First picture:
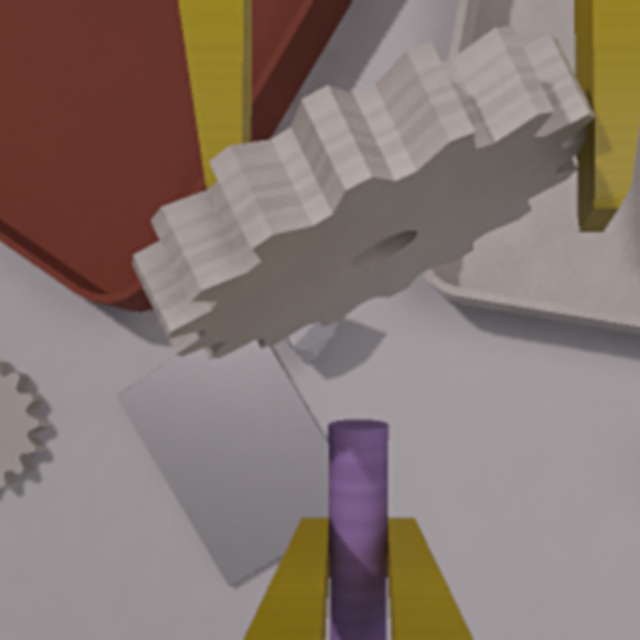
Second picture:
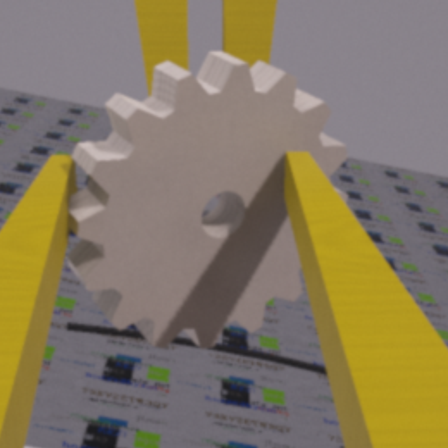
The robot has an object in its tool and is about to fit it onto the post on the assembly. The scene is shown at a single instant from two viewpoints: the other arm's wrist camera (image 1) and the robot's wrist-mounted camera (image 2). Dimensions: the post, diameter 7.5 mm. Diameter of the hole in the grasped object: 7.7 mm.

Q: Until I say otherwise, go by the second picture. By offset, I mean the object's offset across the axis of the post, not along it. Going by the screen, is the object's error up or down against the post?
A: The error is up on the screen.
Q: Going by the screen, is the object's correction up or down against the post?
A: The correction is down on the screen.
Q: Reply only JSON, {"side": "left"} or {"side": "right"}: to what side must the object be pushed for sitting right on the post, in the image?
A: {"side": "right"}
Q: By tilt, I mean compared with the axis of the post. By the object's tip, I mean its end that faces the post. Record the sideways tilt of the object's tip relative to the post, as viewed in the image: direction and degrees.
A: Left, 25.9°
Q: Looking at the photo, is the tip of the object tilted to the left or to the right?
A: To the left.
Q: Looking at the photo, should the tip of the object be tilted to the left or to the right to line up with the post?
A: To the right.
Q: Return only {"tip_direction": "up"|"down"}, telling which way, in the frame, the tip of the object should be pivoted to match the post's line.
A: {"tip_direction": "down"}
